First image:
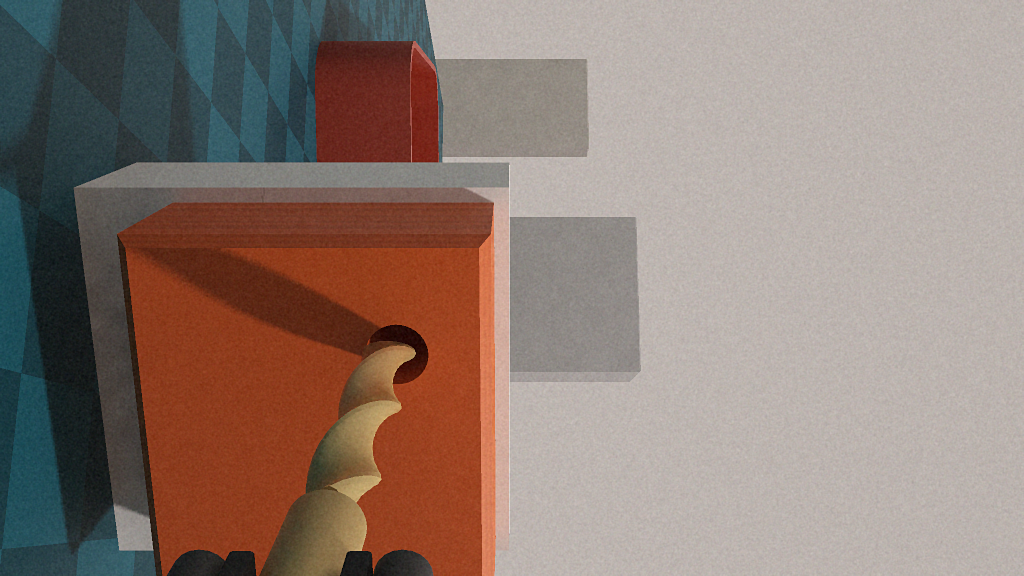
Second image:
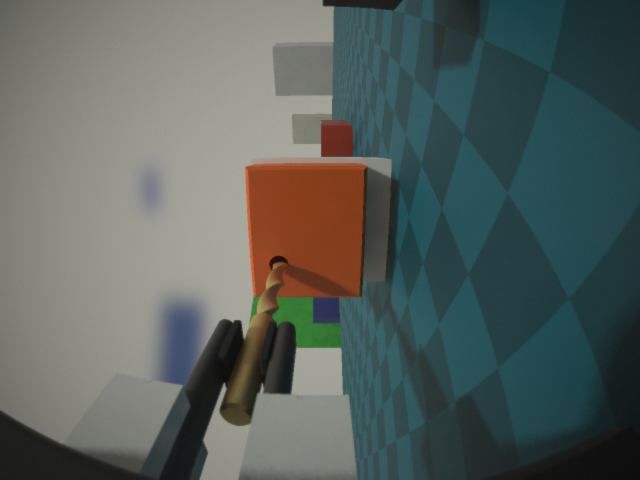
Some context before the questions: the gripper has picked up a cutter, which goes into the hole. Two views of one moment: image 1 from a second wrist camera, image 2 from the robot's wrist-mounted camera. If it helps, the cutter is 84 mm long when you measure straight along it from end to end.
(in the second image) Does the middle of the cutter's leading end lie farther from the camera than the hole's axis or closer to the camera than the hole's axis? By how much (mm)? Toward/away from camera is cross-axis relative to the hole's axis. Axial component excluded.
0 mm
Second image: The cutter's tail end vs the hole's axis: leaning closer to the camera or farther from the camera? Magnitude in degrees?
0.0 degrees
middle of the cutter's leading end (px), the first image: (389, 352)
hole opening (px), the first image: (396, 354)
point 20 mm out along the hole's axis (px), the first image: (377, 412)
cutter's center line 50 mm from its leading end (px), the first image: (319, 544)
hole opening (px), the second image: (278, 265)
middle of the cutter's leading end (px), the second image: (281, 266)
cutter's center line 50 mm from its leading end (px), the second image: (261, 329)
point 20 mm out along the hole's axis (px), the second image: (272, 284)
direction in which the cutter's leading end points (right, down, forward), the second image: [0.00, -0.29, 0.96]
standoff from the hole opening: 0 mm
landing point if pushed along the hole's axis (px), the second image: (281, 265)
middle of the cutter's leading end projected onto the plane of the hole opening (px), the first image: (389, 351)
